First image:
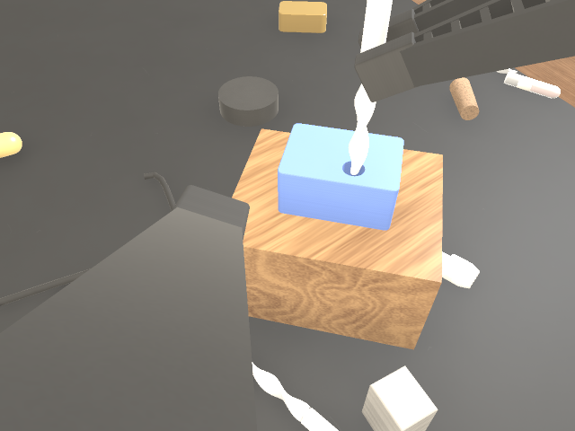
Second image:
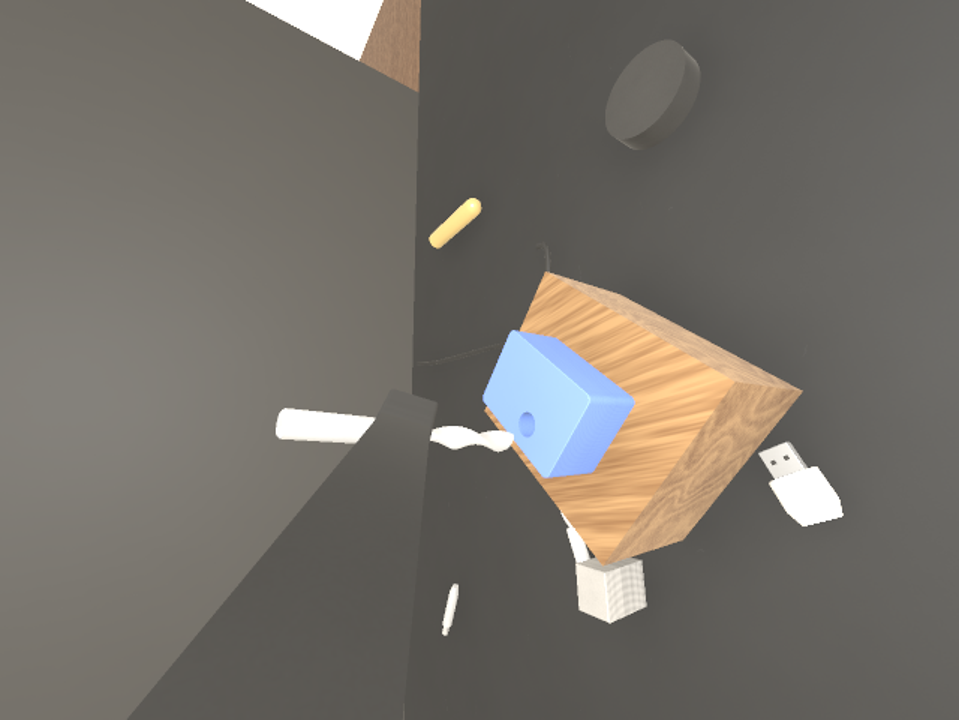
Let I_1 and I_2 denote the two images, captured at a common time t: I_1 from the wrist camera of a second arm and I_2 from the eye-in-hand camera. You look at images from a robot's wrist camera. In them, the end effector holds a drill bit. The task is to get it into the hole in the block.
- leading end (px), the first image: x=355, y=169
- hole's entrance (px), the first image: x=353, y=168
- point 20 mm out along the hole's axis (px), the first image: x=358, y=135
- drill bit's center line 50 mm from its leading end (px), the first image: x=370, y=65
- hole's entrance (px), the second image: x=526, y=424
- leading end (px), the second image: x=508, y=441
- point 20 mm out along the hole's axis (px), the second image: x=489, y=424
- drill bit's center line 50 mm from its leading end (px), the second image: x=403, y=433
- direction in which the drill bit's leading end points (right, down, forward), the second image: [0.78, 0.18, 0.60]
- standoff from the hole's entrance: 0.7 cm
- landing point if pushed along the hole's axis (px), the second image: x=520, y=441
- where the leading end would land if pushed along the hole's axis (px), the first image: x=353, y=180
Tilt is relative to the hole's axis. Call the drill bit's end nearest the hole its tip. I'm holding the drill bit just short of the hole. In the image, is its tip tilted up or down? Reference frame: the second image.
Down
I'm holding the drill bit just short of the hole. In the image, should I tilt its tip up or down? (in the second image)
Up
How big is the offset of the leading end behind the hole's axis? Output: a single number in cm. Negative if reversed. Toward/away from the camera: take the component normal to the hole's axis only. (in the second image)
0.5
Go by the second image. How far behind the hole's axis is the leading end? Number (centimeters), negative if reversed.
0.5
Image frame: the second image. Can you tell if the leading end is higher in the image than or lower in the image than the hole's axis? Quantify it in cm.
lower, 0.7 cm
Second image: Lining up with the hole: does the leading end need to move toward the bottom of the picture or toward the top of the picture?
up
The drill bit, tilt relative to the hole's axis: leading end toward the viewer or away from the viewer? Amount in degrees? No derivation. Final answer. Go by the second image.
away, 4°
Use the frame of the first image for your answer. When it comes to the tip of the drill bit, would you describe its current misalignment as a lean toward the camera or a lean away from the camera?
Toward
